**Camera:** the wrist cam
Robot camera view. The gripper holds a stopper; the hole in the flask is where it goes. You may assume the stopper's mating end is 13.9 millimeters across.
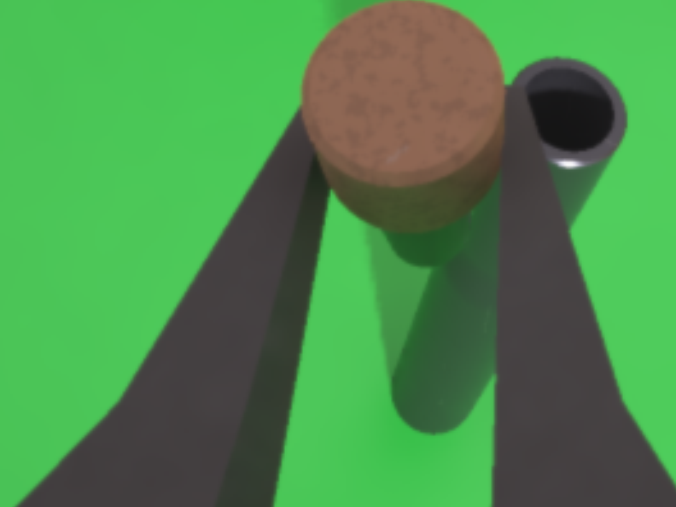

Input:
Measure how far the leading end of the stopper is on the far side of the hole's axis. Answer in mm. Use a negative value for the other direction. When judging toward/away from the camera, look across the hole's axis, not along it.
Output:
-27
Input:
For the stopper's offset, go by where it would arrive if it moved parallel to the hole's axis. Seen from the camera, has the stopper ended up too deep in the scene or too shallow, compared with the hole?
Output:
Too shallow
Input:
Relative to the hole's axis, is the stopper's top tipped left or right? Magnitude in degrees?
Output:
8° left
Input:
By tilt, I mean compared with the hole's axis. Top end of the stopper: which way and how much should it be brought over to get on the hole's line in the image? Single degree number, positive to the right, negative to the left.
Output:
8°
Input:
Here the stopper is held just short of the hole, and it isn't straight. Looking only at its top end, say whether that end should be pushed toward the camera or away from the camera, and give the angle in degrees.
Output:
Away from the camera, 10°
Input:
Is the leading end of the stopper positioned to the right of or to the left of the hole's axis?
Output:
Left
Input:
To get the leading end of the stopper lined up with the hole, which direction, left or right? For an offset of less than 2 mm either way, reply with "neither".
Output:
Right
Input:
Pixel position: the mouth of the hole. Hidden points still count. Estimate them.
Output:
x=568, y=108
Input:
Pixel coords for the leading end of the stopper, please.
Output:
x=428, y=225
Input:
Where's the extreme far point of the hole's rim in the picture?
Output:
x=582, y=71
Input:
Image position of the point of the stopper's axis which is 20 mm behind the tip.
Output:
x=418, y=172
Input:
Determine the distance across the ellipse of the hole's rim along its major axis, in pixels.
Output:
96
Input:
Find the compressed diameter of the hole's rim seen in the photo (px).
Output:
80
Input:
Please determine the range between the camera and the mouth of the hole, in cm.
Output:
15.7 cm
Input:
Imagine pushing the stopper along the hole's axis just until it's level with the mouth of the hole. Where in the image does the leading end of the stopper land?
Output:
x=425, y=234
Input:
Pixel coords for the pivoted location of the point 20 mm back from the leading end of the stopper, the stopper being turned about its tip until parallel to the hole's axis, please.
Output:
x=451, y=154
